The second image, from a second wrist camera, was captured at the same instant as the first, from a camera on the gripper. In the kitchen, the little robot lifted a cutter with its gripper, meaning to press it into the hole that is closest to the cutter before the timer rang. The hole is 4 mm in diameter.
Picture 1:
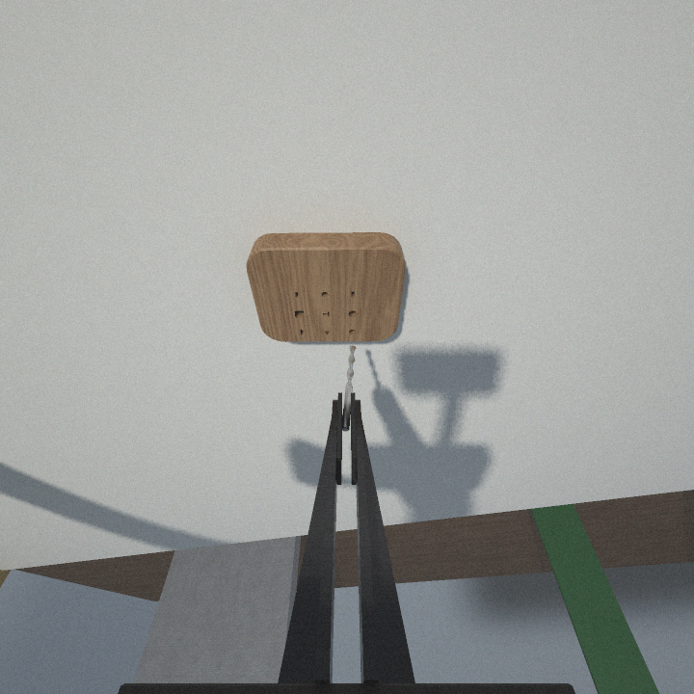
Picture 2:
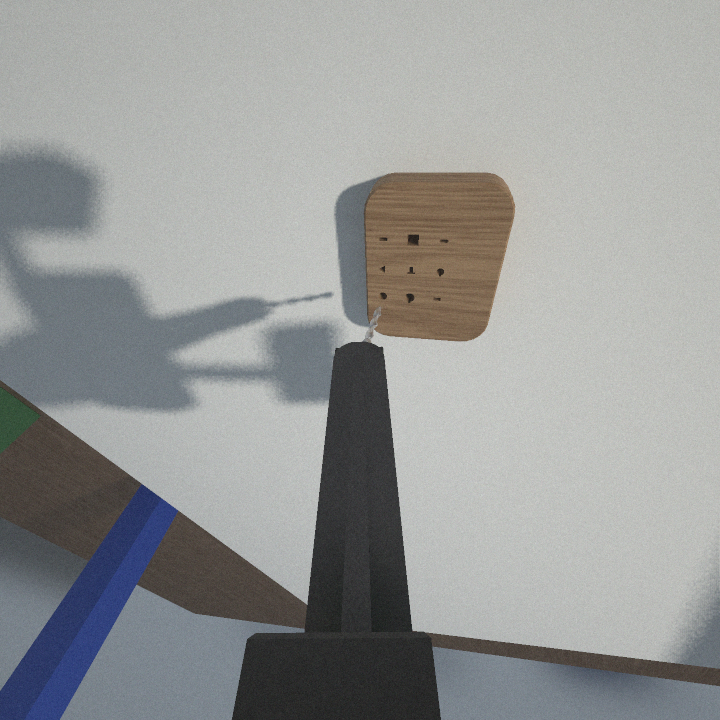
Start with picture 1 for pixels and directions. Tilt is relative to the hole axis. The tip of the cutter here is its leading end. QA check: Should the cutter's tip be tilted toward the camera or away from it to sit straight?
The tip should be tilted 2° away from the camera.
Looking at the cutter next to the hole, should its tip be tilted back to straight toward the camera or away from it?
Its tip should be tilted back away from the camera.
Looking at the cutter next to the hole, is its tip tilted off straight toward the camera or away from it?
Its tip is tilted off toward the camera.
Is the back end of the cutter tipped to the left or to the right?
left
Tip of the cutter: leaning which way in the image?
Right
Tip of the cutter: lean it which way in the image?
Left
